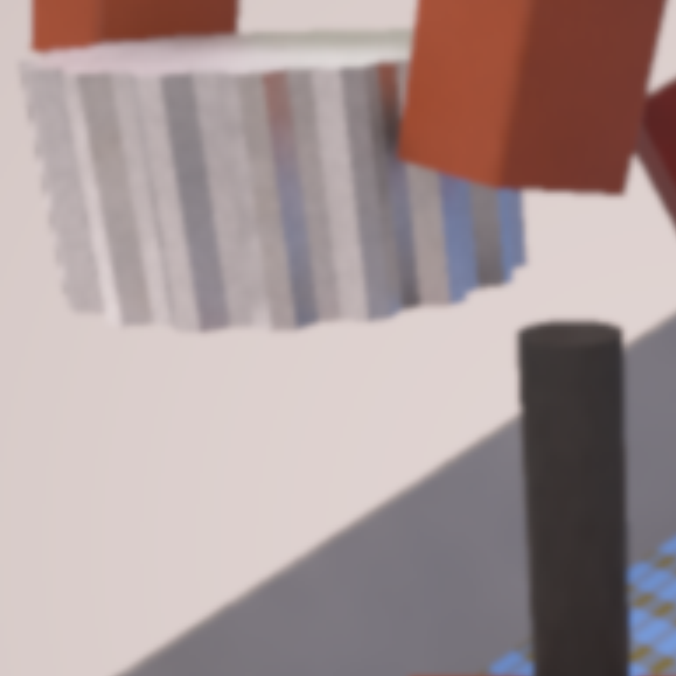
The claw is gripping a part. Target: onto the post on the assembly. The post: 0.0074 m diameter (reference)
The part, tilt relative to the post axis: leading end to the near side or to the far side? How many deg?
Far side, 1°
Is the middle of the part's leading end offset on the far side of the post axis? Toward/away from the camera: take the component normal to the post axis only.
Yes
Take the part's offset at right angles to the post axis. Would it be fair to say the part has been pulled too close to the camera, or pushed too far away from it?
pushed
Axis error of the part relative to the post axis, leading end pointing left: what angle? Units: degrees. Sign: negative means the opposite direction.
-1
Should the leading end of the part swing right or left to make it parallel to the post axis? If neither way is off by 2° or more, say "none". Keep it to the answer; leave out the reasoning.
none
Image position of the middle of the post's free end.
[569, 332]
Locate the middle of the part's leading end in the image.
[302, 272]
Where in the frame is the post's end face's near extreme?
[575, 345]
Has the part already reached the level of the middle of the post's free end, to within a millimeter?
Yes
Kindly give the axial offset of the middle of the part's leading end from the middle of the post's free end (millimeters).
0.7 mm
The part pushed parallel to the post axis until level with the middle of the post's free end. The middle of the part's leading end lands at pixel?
[303, 281]
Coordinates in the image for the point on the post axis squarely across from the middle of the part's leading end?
[569, 322]
